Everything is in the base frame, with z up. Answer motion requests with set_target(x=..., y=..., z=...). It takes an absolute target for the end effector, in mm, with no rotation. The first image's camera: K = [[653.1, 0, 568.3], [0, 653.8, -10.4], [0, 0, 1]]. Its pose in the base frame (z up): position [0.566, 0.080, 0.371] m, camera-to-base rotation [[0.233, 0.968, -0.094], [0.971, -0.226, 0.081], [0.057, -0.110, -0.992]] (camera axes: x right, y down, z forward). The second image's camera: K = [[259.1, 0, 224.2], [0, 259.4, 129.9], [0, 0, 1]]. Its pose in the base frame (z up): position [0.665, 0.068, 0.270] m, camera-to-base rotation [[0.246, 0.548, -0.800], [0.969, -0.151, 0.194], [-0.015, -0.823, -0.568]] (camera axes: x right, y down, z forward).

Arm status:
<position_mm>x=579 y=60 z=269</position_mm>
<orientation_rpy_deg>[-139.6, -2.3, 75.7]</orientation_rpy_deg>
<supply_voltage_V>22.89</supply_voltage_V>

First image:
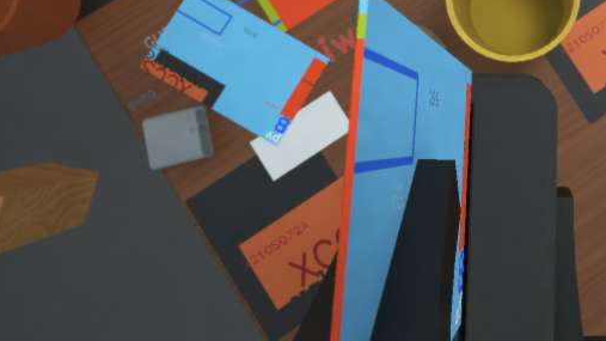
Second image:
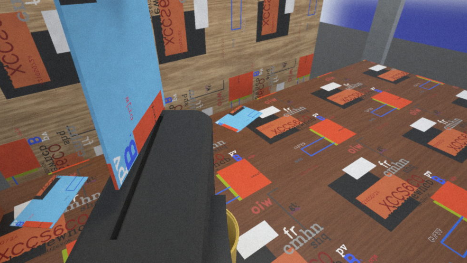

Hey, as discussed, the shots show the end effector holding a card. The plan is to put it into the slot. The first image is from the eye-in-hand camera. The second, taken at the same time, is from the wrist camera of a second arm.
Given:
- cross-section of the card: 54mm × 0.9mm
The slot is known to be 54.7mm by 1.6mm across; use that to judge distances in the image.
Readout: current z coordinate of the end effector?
269 mm
